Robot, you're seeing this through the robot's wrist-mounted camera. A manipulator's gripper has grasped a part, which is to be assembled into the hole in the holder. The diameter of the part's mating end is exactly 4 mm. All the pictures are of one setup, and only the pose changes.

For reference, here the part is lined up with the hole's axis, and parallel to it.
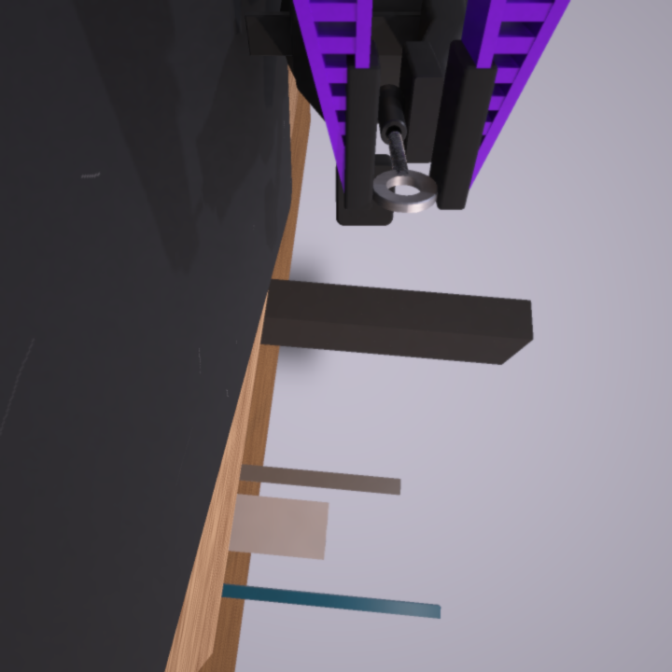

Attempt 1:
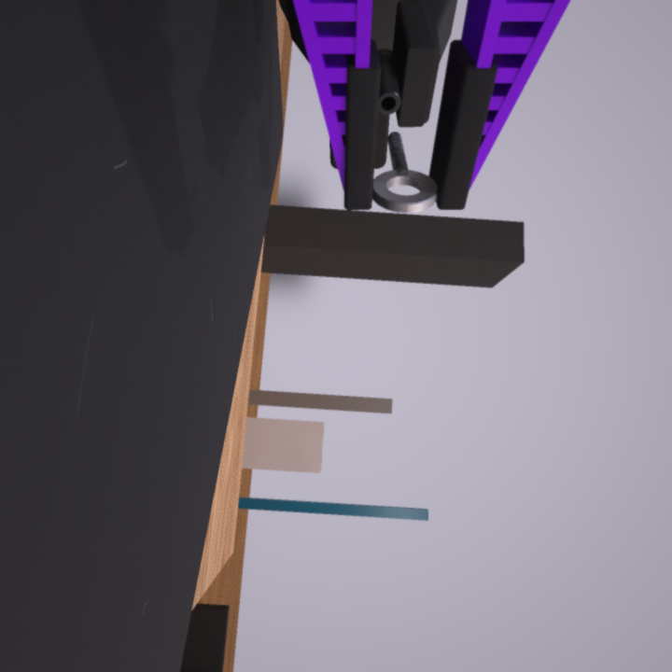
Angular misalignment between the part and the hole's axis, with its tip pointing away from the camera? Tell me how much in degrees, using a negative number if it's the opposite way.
+10

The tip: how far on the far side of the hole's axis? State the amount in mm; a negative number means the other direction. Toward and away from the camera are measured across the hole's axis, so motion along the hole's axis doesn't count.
-1.3
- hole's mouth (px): [388, 103]
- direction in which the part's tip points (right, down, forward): [0.00, -0.75, 0.67]

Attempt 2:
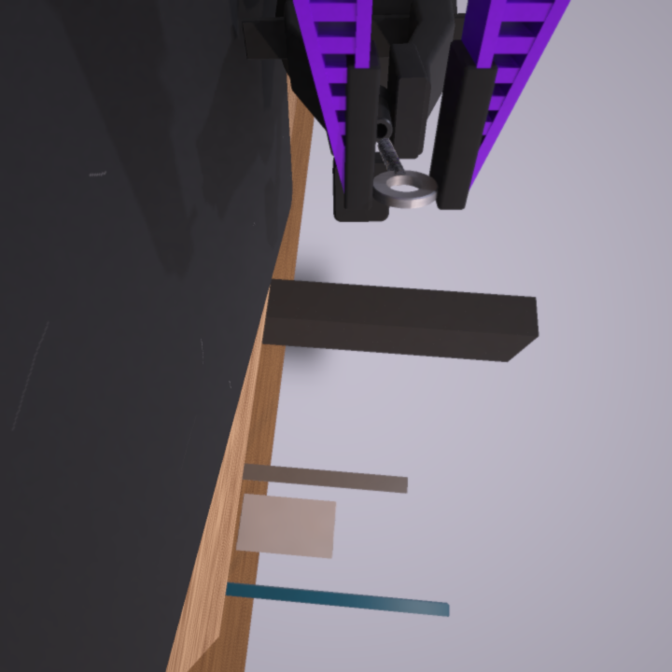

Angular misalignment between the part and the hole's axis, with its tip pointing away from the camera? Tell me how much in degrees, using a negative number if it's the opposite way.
+4

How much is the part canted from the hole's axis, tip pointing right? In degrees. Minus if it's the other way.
-7

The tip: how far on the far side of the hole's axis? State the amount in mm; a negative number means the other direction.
-1.1
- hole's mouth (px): [380, 131]
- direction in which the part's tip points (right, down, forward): [-0.10, -0.68, 0.72]

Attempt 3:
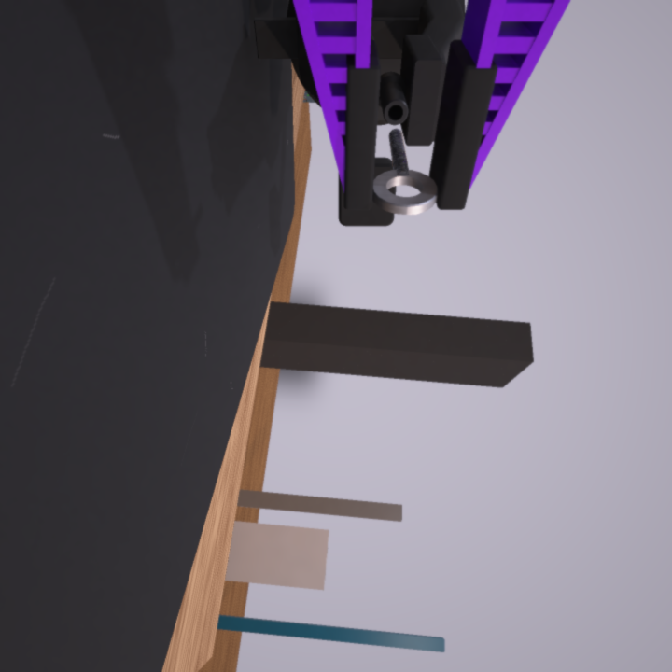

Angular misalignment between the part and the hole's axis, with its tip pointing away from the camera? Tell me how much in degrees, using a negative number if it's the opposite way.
-5

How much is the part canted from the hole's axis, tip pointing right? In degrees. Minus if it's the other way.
+2

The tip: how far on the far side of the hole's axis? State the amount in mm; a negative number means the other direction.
+0.3
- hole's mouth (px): [395, 112]
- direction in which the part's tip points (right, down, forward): [0.01, -0.77, 0.64]

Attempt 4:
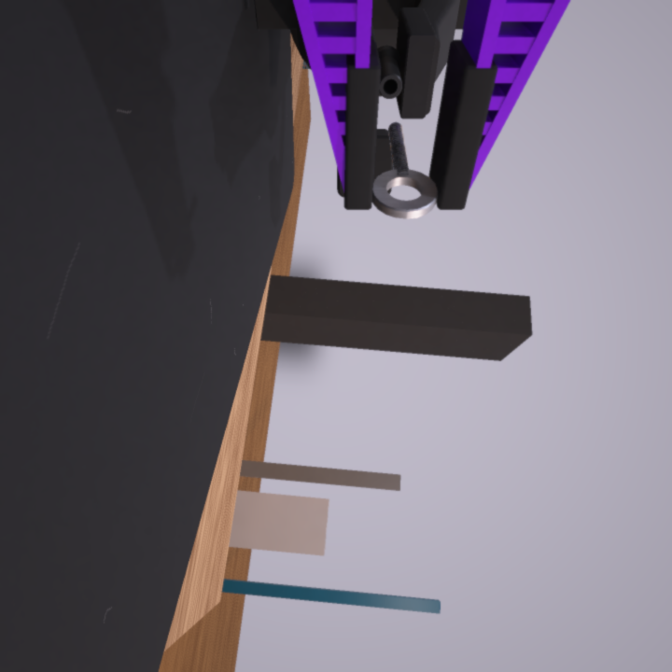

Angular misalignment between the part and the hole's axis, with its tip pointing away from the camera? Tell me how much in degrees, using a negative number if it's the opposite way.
-7

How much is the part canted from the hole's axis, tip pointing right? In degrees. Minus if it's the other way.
+2

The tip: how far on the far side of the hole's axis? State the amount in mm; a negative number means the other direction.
+0.3
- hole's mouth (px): [390, 86]
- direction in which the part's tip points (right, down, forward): [0.00, -0.82, 0.57]
